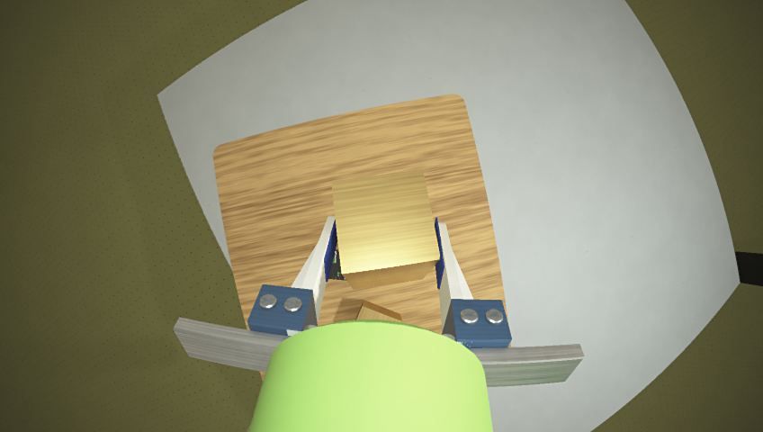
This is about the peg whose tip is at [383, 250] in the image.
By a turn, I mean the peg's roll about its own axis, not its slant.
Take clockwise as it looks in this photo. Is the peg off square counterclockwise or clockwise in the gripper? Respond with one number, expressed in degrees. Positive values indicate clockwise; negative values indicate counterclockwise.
-12.2
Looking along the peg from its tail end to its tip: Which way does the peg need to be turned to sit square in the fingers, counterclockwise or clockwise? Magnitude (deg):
12.2° clockwise
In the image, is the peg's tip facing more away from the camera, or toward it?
away
